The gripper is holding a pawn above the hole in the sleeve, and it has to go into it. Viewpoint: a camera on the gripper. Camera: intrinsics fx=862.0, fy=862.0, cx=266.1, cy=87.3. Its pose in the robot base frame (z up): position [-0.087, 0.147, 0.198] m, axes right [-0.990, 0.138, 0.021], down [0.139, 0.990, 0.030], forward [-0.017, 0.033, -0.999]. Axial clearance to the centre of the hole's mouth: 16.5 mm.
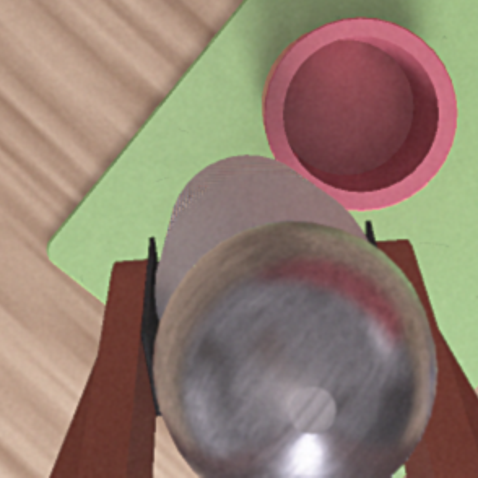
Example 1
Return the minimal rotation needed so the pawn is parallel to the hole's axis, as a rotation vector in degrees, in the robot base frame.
[-2, 4, 0]
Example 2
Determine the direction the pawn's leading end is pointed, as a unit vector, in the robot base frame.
[0.06, 0.04, -1.00]
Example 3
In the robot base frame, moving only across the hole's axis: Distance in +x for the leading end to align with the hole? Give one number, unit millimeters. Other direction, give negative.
-24.4
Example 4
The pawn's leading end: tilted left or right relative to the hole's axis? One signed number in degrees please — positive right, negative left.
-3
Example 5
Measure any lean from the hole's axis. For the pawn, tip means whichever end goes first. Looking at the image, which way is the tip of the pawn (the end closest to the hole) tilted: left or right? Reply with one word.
left
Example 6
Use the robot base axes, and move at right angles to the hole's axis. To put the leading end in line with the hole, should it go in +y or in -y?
-y
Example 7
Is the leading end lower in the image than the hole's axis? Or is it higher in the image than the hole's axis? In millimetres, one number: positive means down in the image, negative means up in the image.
+19.5
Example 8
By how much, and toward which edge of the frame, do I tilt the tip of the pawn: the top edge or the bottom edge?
3° toward the top edge
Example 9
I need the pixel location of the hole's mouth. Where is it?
(361, 114)
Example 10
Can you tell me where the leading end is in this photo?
(247, 232)
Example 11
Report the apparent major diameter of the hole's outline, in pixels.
156 px
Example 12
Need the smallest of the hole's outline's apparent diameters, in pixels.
154 px
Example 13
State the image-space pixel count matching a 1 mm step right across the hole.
5.2
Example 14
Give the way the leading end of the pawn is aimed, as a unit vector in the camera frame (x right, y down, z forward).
[-0.08, 0.02, 1.00]
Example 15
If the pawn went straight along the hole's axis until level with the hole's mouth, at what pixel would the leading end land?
(247, 215)
